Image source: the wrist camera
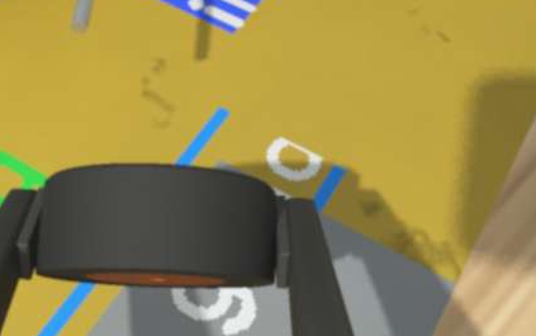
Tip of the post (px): [79, 27]
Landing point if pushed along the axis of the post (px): [178, 51]
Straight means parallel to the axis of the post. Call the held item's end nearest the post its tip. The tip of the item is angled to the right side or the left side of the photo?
It is angled to the left side.
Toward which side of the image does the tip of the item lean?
Left
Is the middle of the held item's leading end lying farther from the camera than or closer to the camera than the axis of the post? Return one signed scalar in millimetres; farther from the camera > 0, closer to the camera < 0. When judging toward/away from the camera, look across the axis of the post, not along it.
2
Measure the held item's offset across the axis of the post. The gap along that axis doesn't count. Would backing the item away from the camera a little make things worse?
Yes
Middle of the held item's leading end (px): [161, 186]
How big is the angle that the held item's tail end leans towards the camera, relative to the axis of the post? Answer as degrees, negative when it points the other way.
-21.0
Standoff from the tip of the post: 32 mm
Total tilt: 21.7°
